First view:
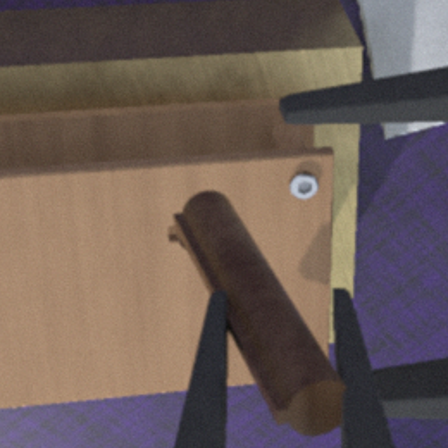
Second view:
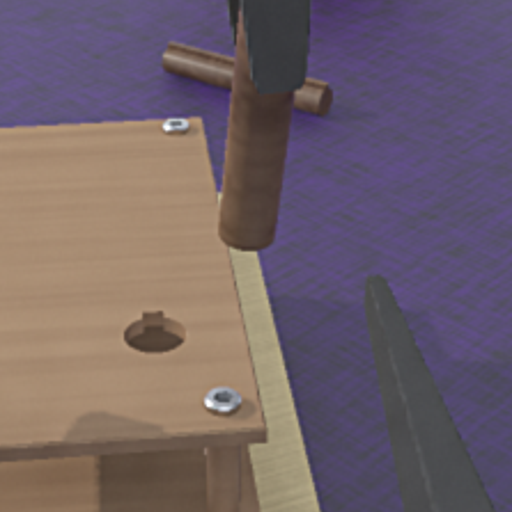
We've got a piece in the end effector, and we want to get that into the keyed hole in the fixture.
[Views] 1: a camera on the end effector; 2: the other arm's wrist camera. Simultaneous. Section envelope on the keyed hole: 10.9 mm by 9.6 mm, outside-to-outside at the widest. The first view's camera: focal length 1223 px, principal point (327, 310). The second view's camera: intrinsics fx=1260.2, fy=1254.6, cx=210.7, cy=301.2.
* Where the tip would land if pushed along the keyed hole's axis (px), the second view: (245, 327)
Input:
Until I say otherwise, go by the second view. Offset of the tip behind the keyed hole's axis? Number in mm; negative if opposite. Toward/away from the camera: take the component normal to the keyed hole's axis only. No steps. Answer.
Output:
1.5
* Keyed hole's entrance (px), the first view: (202, 231)
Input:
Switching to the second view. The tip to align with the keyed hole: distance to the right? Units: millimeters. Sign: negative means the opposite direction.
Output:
-13.8
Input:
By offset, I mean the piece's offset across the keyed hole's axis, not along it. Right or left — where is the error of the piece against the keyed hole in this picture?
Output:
Right
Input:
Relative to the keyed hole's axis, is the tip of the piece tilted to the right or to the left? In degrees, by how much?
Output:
4 degrees left
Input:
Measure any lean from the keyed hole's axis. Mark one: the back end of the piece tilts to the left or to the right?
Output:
right
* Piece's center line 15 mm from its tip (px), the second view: (256, 148)
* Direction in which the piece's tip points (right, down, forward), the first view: [-0.33, -0.50, 0.80]
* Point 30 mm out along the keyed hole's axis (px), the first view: (221, 331)
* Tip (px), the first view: (207, 214)
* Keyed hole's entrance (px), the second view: (155, 334)
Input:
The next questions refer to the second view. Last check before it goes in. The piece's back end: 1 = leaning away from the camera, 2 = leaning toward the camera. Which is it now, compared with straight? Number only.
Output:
2
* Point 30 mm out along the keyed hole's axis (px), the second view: (147, 158)
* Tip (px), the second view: (246, 232)
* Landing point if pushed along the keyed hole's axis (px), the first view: (197, 163)
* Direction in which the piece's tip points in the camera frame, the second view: [-0.07, 0.73, 0.68]
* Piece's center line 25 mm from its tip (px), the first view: (251, 290)
